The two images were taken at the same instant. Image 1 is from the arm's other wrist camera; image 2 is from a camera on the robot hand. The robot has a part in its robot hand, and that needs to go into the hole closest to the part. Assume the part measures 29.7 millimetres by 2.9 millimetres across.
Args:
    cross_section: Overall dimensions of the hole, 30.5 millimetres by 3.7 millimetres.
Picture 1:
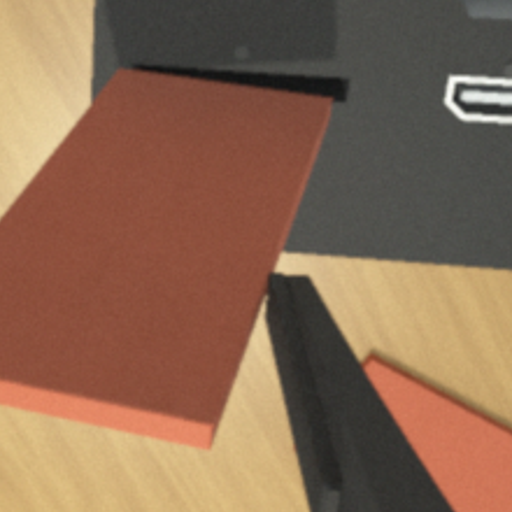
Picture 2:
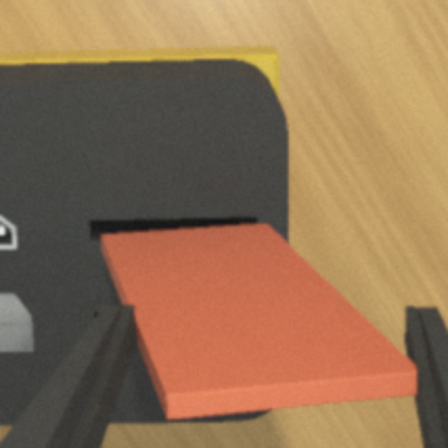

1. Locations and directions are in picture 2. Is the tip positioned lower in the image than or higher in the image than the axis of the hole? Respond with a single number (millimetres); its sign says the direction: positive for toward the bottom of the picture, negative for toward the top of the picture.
0.4
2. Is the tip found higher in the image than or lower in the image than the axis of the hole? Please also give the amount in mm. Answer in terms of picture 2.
0.4 mm lower
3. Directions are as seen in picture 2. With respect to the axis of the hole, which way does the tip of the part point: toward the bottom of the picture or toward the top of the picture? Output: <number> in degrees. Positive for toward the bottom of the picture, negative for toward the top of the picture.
0.1
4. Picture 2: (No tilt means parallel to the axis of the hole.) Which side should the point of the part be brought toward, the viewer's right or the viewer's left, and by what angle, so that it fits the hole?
The viewer's right, 11.2°
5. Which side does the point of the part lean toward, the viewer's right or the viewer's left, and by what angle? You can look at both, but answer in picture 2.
The viewer's left, 11.2°
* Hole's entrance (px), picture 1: (238,83)
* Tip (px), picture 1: (222,92)
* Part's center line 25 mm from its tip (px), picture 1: (179,168)
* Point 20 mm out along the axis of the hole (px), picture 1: (238,143)
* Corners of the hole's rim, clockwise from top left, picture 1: (131,63), (350,78), (346,102), (130,88)
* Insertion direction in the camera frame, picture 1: [0.12, -0.50, 0.86]
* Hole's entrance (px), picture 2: (173,228)
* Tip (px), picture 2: (185,237)
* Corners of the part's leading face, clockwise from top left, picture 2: (101,234), (267,223), (267,239), (101,251)
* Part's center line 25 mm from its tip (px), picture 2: (212,275)
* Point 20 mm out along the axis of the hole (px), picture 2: (169,257)
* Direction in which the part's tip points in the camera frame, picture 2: [-0.18, -0.25, 0.95]
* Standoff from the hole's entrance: 4.9 mm
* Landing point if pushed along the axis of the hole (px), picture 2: (186,230)
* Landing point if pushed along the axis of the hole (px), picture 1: (223,79)
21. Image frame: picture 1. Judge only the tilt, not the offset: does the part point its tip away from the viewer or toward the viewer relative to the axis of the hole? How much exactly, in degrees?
0.9° away
